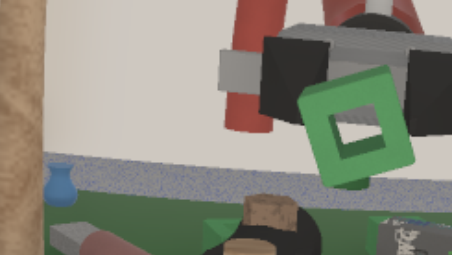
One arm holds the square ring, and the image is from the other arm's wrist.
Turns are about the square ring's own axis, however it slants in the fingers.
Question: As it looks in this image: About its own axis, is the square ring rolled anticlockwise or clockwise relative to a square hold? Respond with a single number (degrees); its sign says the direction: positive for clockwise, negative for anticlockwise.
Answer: -21.2
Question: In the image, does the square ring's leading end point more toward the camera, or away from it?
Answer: toward
